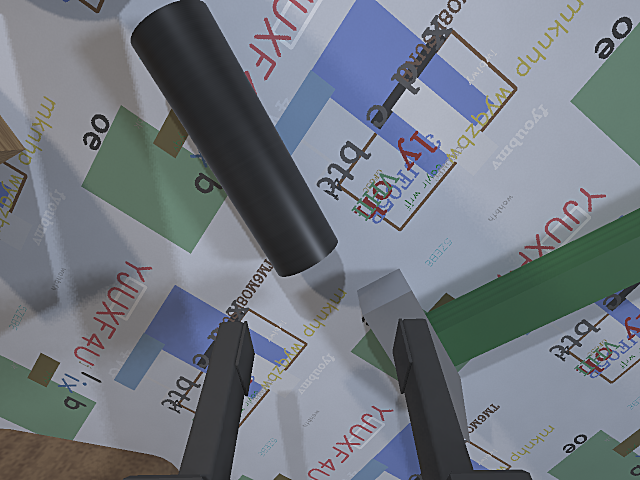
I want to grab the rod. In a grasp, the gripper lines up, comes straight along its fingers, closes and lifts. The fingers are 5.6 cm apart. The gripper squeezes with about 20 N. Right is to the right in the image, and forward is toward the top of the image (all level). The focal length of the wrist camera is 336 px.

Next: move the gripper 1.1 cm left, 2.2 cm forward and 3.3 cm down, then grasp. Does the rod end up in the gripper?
No.
